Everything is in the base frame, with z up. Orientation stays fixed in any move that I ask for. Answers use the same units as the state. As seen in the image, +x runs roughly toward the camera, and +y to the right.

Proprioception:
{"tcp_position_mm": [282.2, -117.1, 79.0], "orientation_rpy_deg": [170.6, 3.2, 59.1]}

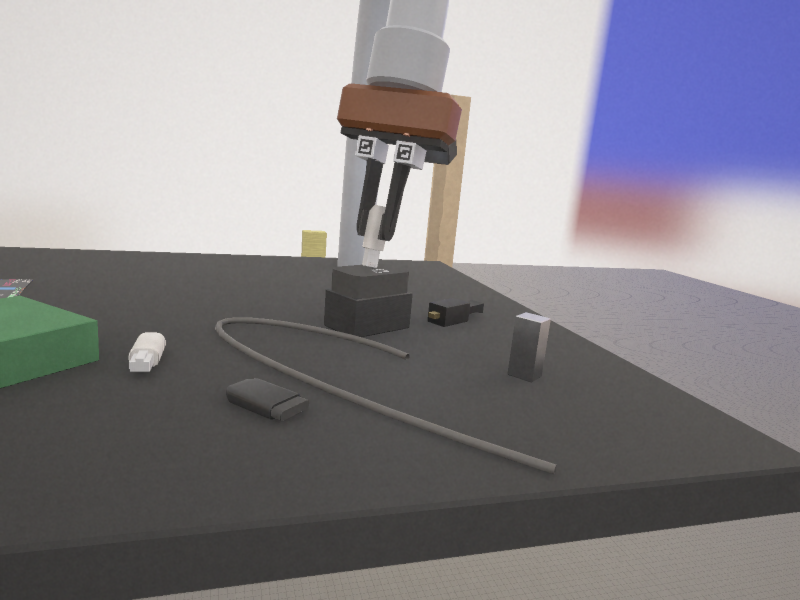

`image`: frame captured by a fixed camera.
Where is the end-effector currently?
[282.2, -117.1, 79.0]

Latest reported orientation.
[170.6, 3.2, 59.1]
